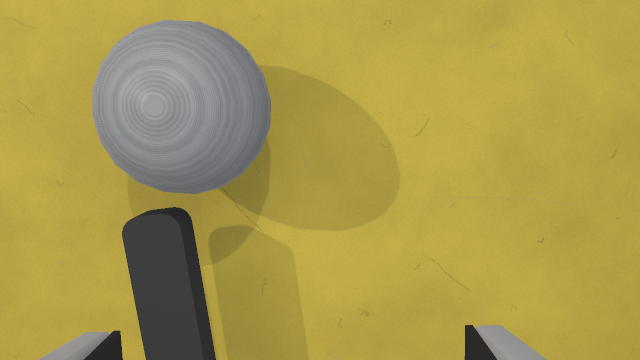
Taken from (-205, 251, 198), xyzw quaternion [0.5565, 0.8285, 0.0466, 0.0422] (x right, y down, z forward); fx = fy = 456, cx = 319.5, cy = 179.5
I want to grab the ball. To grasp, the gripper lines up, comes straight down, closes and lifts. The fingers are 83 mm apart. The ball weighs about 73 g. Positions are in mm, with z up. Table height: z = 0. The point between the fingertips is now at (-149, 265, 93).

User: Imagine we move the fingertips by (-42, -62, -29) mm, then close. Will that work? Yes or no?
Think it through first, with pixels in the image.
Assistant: Open fingertips: (16, 107) and (299, 100)
Their height above the table: 65 mm
Way in: clear.
Between the pads: nothing. They close 3 mm short of it.
Answer: No

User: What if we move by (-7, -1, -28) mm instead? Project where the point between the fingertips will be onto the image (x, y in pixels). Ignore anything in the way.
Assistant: (305, 291)

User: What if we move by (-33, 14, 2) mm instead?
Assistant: (400, 261)

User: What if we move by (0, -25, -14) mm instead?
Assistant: (213, 299)

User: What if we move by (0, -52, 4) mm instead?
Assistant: (82, 285)

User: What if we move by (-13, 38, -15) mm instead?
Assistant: (442, 339)

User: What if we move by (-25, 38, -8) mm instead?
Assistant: (468, 310)
